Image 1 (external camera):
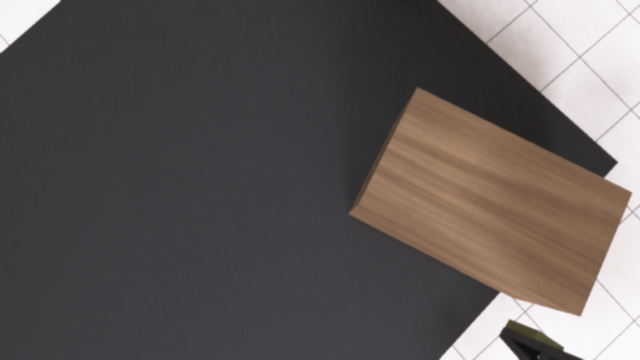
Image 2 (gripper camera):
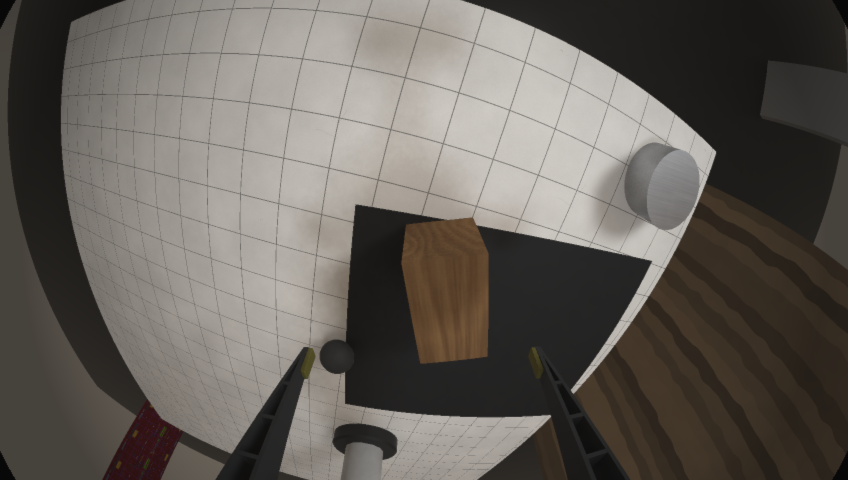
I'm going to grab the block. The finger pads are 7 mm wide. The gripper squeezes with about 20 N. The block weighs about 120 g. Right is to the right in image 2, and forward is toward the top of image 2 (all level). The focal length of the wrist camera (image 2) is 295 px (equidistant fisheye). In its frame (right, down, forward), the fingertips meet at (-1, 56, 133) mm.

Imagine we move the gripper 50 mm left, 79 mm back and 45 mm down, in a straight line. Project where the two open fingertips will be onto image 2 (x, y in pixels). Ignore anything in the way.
(295, 371) and (427, 379)

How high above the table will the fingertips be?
49 mm

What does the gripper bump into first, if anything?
Nothing
